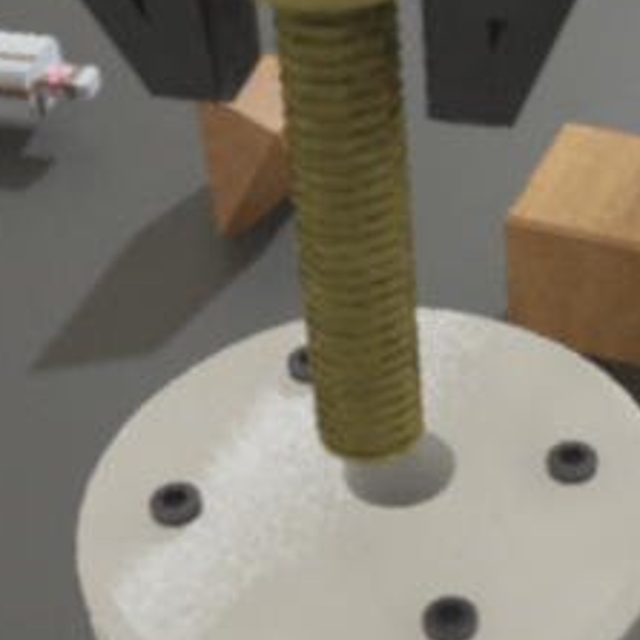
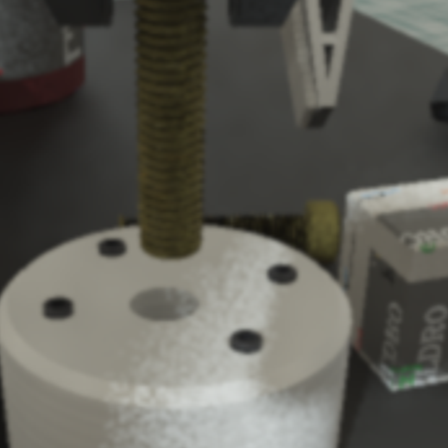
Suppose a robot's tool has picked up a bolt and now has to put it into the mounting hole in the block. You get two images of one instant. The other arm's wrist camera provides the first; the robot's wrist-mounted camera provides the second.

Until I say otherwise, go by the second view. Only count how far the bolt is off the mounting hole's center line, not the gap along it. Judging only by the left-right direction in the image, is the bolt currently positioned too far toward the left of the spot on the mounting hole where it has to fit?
No
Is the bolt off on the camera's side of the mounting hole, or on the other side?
the other side
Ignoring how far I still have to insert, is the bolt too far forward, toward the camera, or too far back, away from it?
It's too far back.
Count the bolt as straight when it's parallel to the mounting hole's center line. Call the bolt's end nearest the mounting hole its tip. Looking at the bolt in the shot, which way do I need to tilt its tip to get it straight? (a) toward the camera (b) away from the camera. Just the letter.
a
